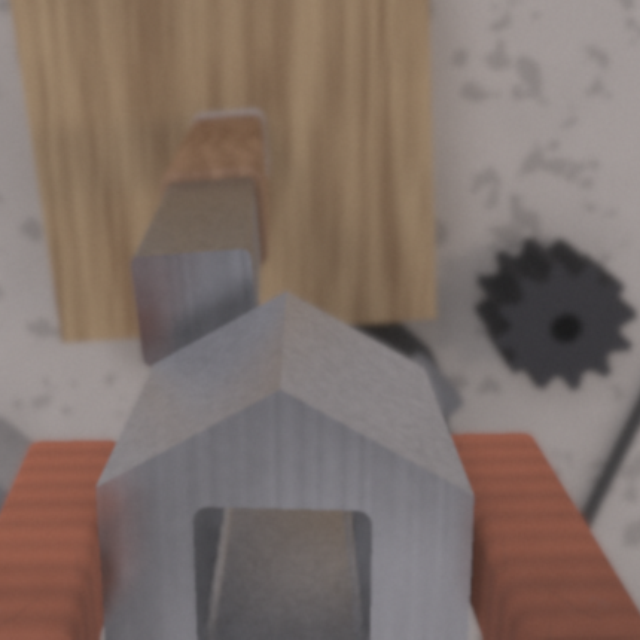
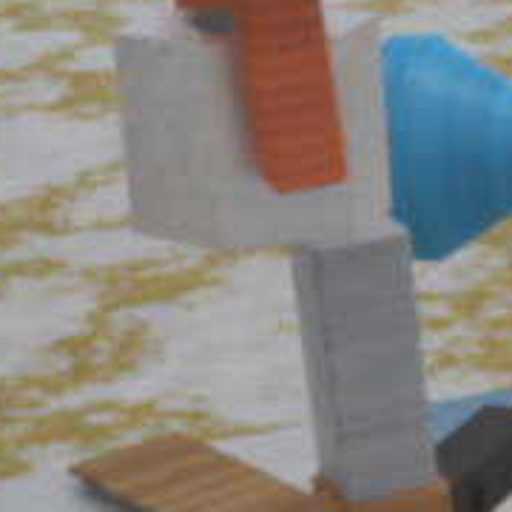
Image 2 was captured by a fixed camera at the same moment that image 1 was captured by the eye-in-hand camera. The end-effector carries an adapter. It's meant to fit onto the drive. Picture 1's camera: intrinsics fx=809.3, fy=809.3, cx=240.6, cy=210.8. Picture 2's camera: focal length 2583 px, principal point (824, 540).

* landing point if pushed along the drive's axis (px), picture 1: (286, 410)
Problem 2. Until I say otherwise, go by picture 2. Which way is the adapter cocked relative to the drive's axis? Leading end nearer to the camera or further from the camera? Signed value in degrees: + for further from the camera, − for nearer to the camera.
-3
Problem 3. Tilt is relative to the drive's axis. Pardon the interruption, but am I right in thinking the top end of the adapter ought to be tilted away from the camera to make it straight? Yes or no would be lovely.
No
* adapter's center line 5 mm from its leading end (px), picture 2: (261, 180)
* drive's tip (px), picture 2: (346, 228)
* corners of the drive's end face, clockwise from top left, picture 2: (283, 225), (377, 207), (410, 231), (313, 250)
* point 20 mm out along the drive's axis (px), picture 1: (175, 400)
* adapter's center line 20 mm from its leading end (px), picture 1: (283, 555)
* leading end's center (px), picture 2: (264, 221)
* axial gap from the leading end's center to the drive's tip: 5.5 mm
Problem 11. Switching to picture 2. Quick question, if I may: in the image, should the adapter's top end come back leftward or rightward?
It should come back 3° leftward.
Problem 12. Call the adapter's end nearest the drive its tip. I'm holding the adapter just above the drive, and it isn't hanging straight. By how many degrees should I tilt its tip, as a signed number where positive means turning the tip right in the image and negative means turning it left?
3°
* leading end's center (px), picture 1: (287, 437)
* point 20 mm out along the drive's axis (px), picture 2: (326, 73)
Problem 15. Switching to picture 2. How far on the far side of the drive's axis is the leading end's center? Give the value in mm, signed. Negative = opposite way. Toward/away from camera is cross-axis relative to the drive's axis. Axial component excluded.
-11.8
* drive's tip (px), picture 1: (195, 309)
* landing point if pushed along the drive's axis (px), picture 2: (270, 264)
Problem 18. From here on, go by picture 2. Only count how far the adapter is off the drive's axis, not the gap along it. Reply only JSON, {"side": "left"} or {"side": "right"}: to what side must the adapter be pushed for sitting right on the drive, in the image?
{"side": "right"}
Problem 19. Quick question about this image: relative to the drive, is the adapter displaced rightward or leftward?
It's displaced leftward.
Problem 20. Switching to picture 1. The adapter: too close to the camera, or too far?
Too far
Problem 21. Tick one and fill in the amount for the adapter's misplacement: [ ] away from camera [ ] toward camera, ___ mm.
Away from camera, 11.3 mm
